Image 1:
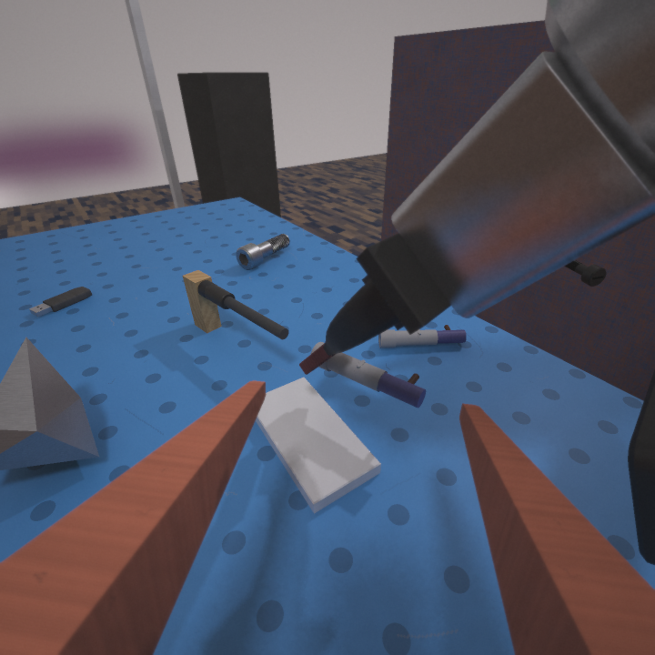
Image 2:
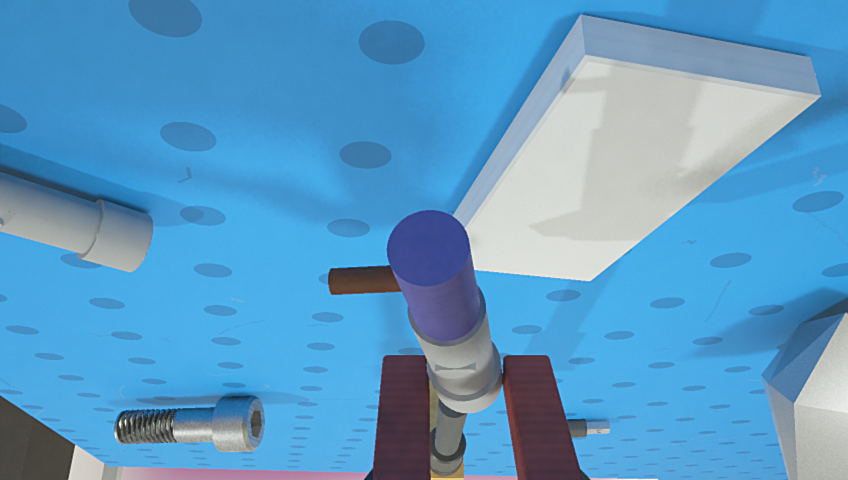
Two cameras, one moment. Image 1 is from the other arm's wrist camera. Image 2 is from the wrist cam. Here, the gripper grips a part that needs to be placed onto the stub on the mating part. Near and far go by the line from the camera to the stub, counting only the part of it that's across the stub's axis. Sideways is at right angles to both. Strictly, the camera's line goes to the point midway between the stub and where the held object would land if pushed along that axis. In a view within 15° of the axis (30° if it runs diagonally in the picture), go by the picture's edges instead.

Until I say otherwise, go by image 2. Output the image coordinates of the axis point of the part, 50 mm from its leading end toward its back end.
x=440, y=287
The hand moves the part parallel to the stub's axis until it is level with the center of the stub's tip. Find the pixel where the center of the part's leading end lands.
x=460, y=410
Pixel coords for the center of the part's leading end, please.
x=468, y=378
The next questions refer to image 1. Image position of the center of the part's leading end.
x=317, y=352
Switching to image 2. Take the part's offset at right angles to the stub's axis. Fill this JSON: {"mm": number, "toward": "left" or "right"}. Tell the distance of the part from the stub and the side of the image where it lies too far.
{"mm": 1.5, "toward": "right"}
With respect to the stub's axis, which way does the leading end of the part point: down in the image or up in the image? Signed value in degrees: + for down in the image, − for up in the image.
0
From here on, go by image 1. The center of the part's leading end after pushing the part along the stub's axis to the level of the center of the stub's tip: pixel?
x=282, y=332
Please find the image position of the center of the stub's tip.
x=284, y=334
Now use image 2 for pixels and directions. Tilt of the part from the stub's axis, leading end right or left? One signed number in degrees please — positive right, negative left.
+7
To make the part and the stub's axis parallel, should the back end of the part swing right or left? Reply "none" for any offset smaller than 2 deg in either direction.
right
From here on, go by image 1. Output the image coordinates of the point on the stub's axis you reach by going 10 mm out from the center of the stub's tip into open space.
x=295, y=340
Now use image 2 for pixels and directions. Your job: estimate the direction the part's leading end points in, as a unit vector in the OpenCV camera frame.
[0.13, 0.42, 0.90]
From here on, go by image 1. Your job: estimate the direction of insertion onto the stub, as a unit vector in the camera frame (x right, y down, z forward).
[-0.73, -0.38, 0.57]
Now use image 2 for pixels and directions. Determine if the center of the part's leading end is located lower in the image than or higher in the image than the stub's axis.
lower
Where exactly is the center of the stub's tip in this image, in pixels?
x=454, y=402
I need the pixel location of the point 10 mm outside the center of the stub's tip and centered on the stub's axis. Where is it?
x=455, y=392
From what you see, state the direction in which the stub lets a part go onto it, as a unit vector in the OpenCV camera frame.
[0.00, 0.42, 0.91]
